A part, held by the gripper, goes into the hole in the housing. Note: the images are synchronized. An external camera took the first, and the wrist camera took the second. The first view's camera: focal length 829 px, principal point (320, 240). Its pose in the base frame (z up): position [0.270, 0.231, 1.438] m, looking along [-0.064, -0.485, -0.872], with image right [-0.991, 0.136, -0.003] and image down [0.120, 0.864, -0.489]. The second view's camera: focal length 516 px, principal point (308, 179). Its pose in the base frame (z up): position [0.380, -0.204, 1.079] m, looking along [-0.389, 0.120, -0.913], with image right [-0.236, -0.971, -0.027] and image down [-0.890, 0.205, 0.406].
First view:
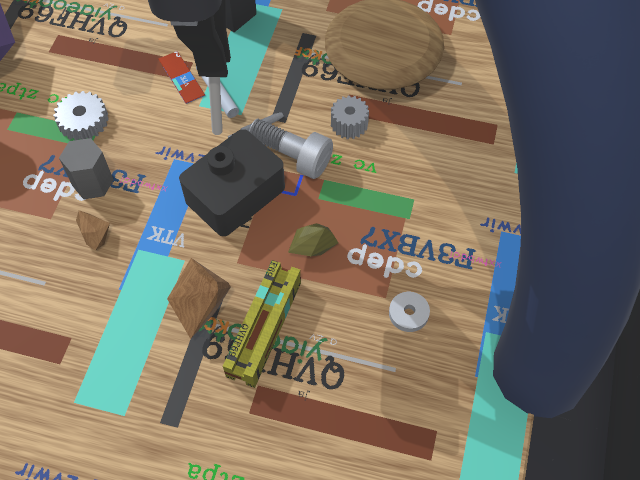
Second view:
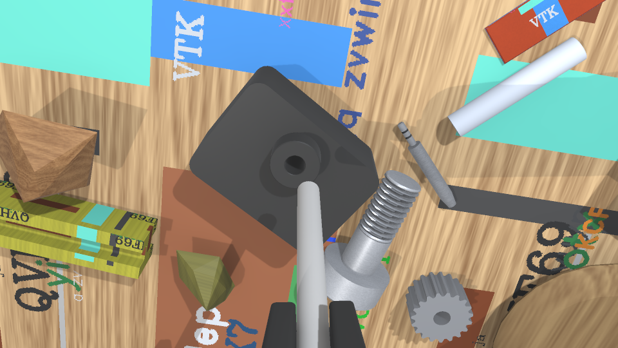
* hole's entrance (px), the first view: (220, 156)
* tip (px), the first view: (217, 130)
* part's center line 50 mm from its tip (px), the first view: (214, 89)
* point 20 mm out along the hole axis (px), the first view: (217, 142)
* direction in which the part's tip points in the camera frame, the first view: [-0.07, 0.52, 0.85]
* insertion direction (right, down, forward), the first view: [0.00, 0.49, 0.87]
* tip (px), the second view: (308, 190)
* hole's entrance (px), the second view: (294, 165)
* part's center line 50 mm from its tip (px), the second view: (311, 272)
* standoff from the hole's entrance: 27 mm
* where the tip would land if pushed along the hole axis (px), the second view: (309, 164)
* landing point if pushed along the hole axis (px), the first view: (220, 150)
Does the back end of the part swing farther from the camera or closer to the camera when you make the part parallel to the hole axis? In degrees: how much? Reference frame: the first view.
closer, 1°
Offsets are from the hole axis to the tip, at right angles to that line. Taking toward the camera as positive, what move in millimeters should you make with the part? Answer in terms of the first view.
6 mm
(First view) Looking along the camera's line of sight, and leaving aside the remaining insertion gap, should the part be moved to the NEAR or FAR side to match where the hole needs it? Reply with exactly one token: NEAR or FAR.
NEAR
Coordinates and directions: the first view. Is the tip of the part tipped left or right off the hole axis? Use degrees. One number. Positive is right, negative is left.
-4
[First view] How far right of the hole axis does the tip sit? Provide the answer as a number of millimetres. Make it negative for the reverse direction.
2
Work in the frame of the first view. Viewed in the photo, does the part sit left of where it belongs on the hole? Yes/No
No
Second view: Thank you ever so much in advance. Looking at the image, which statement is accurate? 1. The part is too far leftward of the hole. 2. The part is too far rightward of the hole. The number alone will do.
2
